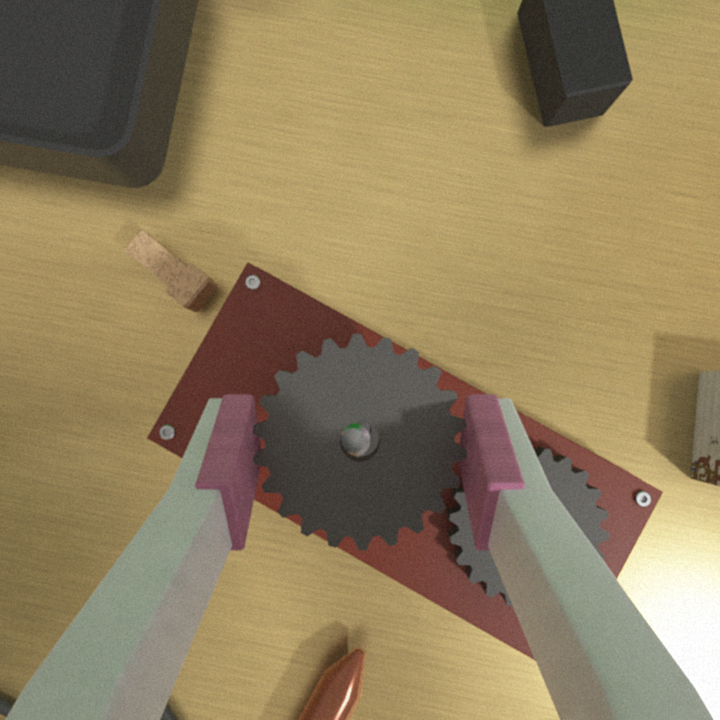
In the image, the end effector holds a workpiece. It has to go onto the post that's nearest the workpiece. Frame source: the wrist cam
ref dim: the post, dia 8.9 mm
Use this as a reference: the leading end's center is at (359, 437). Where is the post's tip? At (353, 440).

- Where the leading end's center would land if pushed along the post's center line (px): (360, 437)
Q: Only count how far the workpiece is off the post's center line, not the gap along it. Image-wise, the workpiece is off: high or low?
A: High
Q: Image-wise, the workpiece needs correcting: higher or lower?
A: Lower
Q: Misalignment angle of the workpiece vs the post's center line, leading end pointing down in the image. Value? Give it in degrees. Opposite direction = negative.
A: -2
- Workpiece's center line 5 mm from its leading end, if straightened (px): (359, 439)
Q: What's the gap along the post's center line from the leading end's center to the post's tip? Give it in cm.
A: Hard to tell when looking along the axis: about 0.00 to 0.80 cm. A look from the side would settle it.
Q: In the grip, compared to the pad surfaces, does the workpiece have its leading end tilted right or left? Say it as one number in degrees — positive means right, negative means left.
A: 0
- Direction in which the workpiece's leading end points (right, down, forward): [0.00, 0.02, 1.00]
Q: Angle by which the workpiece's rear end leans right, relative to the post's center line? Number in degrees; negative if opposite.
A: 1
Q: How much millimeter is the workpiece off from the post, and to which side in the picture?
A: 1.8 mm to the right
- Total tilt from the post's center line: 2°
